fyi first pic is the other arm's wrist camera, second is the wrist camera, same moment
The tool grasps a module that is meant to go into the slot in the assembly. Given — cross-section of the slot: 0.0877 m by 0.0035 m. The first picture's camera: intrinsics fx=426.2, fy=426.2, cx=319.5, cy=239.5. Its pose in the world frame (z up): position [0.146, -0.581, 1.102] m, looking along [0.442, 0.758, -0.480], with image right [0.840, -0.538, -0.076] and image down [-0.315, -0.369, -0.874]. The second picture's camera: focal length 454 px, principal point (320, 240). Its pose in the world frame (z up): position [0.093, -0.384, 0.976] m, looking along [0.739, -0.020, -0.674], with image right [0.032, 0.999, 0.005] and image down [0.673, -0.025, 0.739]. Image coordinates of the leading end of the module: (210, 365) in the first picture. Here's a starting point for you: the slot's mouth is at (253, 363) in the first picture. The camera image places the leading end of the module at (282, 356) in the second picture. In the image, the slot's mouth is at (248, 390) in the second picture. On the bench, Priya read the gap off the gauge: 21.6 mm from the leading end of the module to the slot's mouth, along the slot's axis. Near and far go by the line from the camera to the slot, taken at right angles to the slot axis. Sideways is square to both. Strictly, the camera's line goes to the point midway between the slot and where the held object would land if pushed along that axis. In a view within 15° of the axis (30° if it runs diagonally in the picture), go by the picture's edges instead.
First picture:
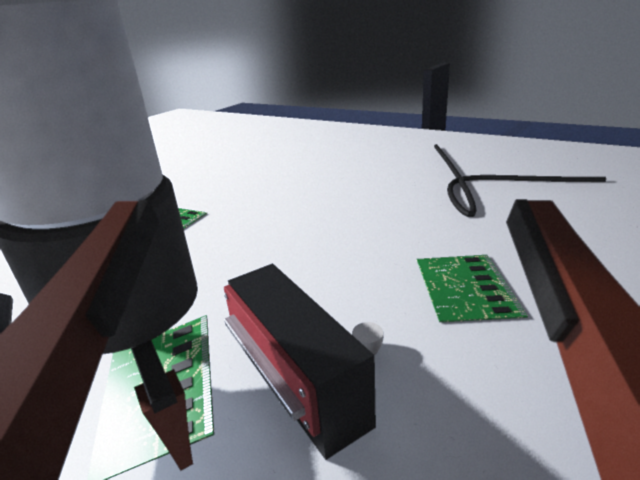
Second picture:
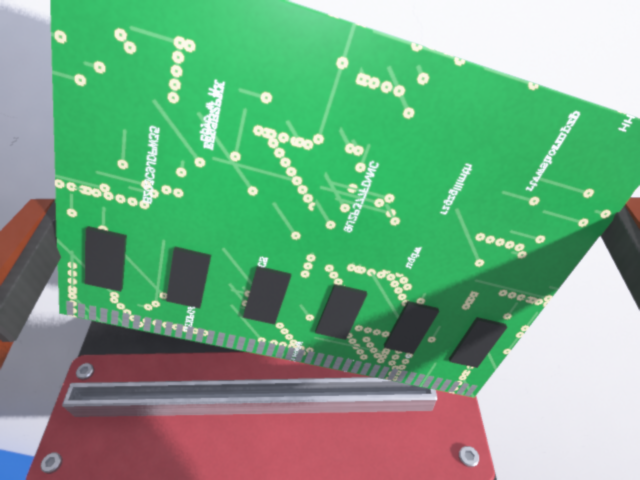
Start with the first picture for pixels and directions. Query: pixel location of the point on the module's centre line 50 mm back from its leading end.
(124, 400)
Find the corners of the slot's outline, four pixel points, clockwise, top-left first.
(224, 321), (290, 413), (291, 418), (225, 325)
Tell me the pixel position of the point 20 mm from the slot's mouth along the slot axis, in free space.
(220, 379)
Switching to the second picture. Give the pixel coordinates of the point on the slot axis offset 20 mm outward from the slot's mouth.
(234, 349)
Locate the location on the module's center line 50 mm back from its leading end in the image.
(367, 129)
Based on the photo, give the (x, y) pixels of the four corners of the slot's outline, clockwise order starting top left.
(74, 386), (427, 380), (430, 394), (69, 400)
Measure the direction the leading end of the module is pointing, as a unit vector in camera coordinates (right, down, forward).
[-0.29, 0.79, 0.54]
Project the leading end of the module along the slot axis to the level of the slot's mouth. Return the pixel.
(290, 400)
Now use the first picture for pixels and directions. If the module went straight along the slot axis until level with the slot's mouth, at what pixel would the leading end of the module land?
(245, 349)
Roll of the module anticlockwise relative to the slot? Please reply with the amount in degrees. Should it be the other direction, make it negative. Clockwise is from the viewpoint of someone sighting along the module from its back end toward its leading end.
-2.1
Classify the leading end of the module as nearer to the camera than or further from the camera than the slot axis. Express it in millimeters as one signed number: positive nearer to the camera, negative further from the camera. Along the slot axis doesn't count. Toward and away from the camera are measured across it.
-5.7
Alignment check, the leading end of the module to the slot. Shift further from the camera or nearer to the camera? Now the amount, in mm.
Nearer, 5.7 mm
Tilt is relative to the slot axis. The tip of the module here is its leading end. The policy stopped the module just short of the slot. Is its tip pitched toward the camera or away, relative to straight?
Its tip is pitched toward the camera.
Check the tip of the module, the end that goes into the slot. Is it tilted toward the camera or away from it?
Toward the camera
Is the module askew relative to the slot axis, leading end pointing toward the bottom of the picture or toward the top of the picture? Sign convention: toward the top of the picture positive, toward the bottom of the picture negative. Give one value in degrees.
-3.3
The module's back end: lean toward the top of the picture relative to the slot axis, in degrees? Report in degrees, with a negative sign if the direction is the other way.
3.3
